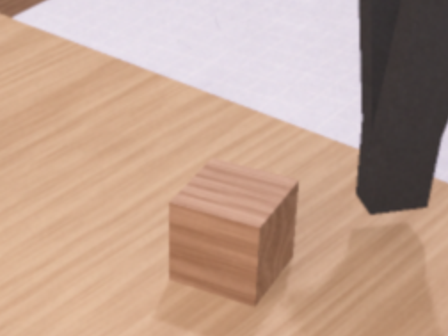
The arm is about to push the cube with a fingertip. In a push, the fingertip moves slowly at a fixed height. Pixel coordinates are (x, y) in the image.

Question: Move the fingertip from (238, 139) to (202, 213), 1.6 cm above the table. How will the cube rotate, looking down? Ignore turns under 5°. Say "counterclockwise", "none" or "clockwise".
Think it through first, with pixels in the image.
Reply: In the image, it goes mostly down.
The center of mass is at (233, 230).
The push's line passes left of the center of mass.
Pushing down, left of the center of mass, turns it counterclockwise.
Answer: counterclockwise
